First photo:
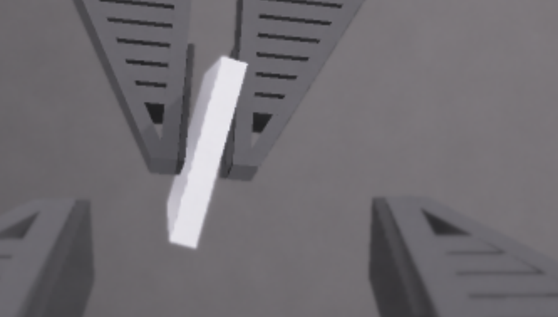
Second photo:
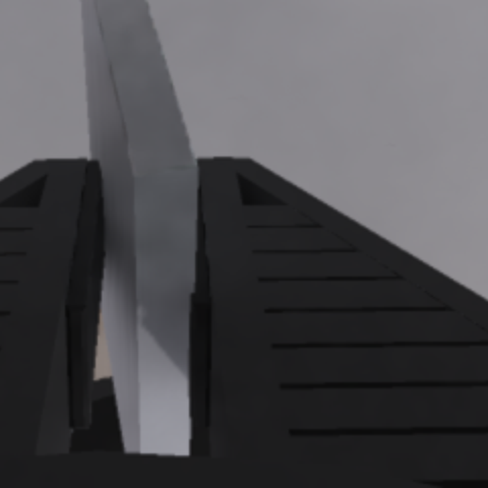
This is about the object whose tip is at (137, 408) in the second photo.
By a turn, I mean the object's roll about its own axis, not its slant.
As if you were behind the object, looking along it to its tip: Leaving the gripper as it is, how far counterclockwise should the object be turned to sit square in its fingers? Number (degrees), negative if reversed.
-11
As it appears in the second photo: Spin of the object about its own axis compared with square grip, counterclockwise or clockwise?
counterclockwise
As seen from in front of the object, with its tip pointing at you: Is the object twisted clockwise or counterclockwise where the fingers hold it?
clockwise
